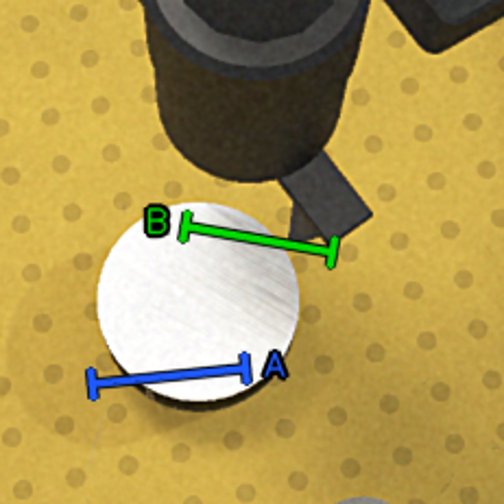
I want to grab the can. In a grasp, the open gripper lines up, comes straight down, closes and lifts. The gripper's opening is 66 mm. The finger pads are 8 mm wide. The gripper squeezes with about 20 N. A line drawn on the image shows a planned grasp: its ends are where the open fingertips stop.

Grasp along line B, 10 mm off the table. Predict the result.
A finger hits the can on the way in.
